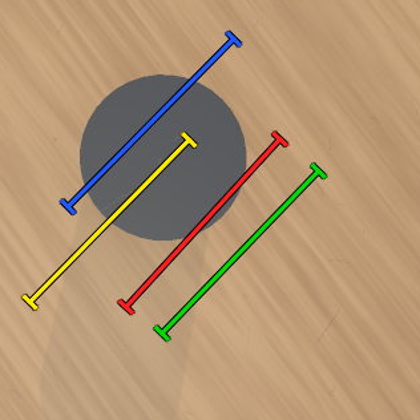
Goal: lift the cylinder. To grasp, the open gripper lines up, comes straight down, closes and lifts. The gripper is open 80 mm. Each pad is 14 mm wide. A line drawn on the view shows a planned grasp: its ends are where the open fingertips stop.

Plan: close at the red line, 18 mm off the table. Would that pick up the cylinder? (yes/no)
no
